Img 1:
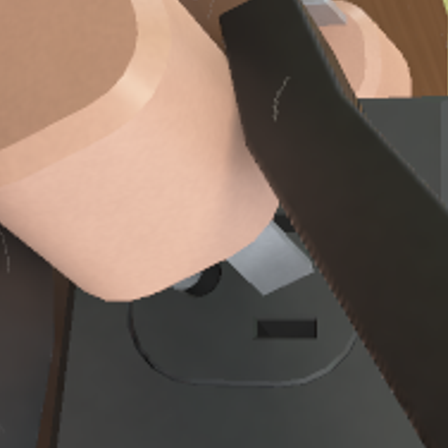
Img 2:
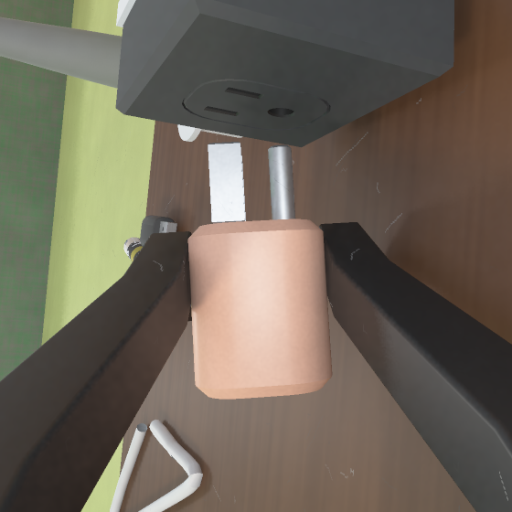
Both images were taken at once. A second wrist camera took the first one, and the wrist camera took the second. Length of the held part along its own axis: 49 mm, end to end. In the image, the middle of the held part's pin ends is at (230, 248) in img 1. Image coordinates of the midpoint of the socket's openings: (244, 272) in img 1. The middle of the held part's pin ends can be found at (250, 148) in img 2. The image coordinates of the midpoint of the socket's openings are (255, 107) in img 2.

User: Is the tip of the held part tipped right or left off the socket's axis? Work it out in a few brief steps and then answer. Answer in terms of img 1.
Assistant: Tip at (230, 248)
30 mm back along its center line: (114, 136)
If it were straight, that would be at (149, 139)
The difference has a component of 35.9 px left
At about 9.48 px/mm, that's 35.9 / 9.48 = 3.8 mm
Its rear end leans asin(3.8 / 30) = 7° that way, so its tip points right
Answer: Right
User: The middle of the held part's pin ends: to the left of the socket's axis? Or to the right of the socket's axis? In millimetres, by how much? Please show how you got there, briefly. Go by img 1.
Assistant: Tip at (230, 248), socket at (244, 272)
Gap along the axis ≈ 9.0 mm
Pushed straight in, it lands at (251, 277)
Its miss has a component of 5.7 px right
Scale that way ≈ 8.29 px/mm
Offset = 5.7 / 8.29 = 0.7 mm
Answer: Right, 0.7 mm
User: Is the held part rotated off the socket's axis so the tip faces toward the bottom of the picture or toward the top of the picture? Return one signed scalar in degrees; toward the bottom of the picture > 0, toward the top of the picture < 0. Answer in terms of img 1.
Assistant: +2
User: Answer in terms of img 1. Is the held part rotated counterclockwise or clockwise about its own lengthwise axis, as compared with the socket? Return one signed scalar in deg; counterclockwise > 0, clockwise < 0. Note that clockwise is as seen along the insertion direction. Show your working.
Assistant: Across its tip, its midline runs from (167, 279) to (293, 218)
Matched to the socket, that would run from (165, 252) to (297, 244)
So it's rolled about 23° counterclockwise
Answer: +23
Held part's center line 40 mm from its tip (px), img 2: (262, 344)
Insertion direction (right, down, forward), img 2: [0.05, -0.99, 0.14]
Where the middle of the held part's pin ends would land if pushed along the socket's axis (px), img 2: (253, 106)
